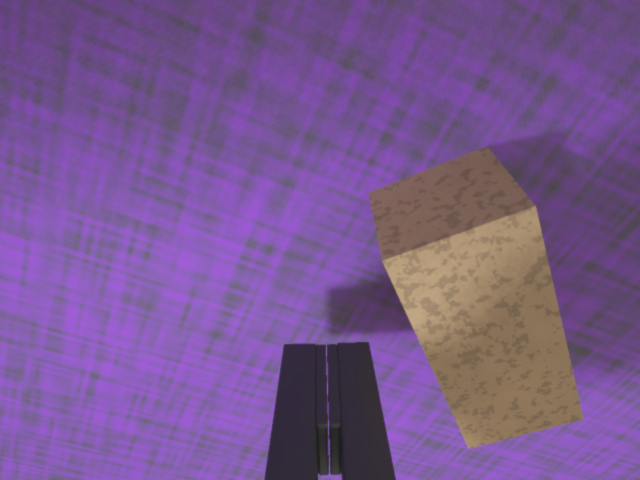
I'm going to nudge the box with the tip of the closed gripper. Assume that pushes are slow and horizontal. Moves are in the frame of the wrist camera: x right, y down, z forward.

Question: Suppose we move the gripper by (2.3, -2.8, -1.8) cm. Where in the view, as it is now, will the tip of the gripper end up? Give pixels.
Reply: (439, 256)

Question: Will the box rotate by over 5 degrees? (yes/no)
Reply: yes
